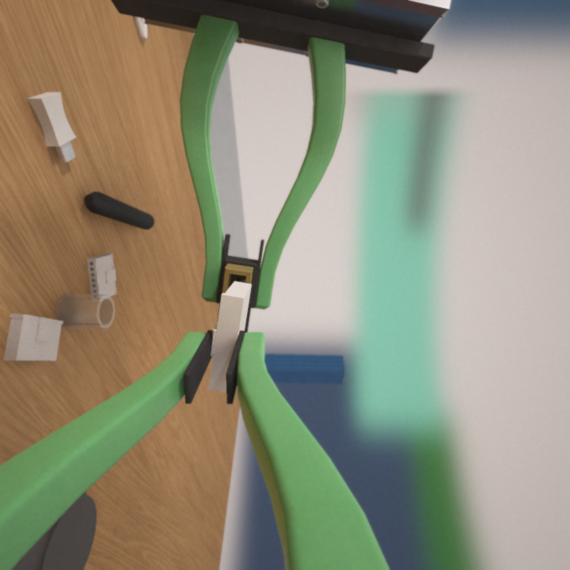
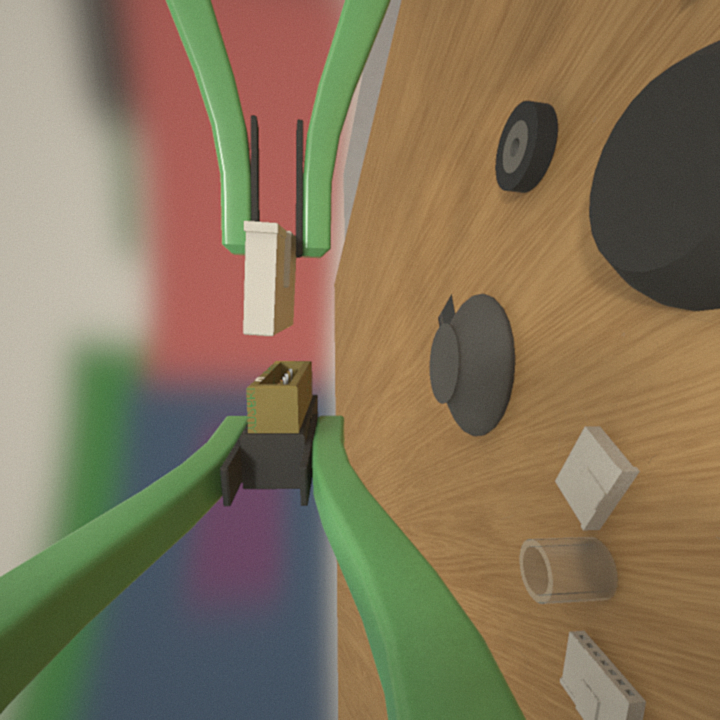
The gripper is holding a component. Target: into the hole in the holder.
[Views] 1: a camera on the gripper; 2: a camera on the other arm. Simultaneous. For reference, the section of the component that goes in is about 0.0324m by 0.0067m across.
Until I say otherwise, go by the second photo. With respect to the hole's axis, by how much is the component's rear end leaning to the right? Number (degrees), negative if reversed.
3.9
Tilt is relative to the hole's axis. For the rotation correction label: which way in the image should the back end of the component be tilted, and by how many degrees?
Left, 3.9°
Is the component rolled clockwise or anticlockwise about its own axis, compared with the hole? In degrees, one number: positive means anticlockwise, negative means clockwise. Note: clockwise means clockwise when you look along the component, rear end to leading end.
-0.6
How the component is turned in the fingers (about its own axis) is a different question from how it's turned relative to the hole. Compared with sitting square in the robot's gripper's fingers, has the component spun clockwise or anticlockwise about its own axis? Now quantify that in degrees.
9.2° clockwise
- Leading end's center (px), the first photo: (237, 321)
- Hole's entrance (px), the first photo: (232, 312)
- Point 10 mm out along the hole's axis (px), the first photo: (230, 319)
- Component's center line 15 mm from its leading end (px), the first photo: (230, 335)
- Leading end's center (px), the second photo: (271, 329)
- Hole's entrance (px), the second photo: (284, 371)
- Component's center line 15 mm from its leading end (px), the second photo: (273, 270)
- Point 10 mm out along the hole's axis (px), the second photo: (283, 334)
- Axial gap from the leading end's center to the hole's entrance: 11.3 mm
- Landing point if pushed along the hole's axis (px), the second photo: (273, 371)
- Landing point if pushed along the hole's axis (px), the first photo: (239, 313)
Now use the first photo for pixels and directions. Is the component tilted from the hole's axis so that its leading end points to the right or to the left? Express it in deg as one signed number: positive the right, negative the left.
3.9
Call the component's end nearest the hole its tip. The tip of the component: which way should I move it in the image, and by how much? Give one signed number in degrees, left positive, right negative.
3.9°
